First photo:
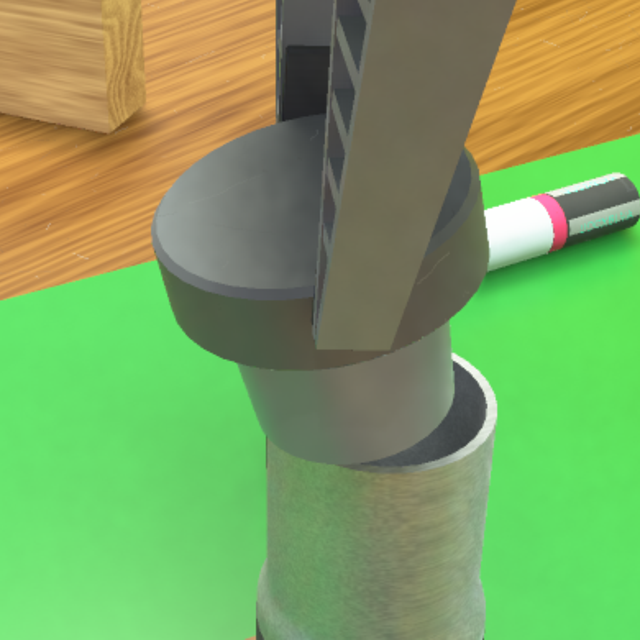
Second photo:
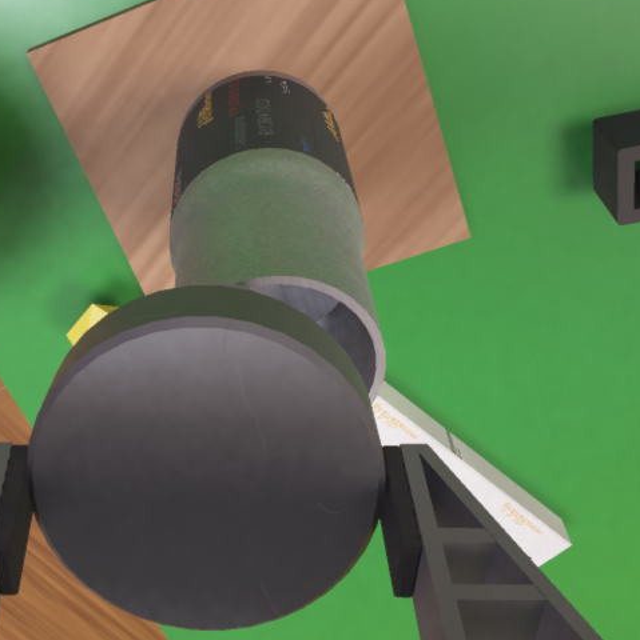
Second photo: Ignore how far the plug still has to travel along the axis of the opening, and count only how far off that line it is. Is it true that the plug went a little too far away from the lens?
No
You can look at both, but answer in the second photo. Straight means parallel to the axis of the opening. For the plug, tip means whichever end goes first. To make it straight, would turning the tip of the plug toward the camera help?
Yes
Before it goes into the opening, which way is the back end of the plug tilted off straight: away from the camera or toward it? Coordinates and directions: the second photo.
The back end is tilted 12° toward the camera.
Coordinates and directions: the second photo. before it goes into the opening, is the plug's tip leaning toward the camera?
no
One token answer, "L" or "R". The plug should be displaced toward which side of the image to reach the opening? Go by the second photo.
R
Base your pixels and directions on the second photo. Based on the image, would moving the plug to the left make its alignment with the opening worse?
Yes
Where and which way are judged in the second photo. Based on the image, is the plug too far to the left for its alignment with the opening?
Yes
